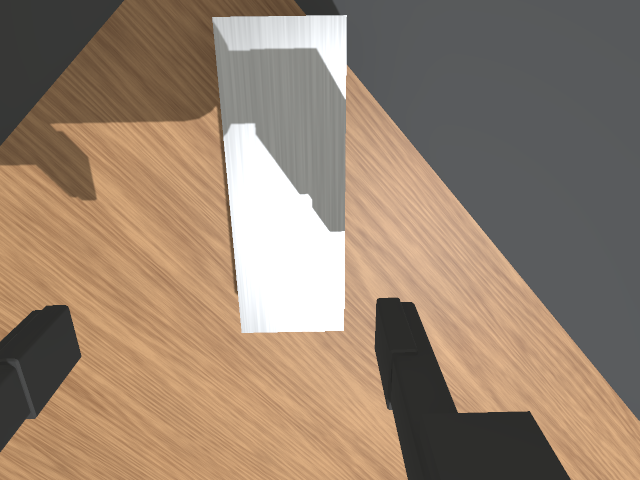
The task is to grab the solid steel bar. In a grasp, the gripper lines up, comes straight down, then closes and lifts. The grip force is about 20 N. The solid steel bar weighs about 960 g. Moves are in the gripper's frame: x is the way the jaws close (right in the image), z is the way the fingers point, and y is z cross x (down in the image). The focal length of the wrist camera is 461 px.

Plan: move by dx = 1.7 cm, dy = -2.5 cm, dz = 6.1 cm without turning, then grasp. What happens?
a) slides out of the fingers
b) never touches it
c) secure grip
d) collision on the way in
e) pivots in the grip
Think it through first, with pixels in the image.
Open fingertips: (177, 192) and (400, 187)
Their height above the table: 1.3 cm
Way in: clear.
The fingers overlap it by 0.9 cm from their tips.
Width at the pads: 4.4 cm
Once gripped, the pads press on it head-on.
Weight: about 960 g
Center of mass: (288, 187), 0.1 cm horizontally from the middle of where it's gripped
The pads can hold that.
Answer: c

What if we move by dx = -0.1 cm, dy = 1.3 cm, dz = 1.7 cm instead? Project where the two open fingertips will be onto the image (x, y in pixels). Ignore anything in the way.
(106, 334) and (366, 328)

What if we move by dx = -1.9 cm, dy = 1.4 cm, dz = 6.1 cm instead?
(105, 280) and (313, 275)

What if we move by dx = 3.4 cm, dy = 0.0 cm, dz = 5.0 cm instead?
(218, 258) and (442, 253)
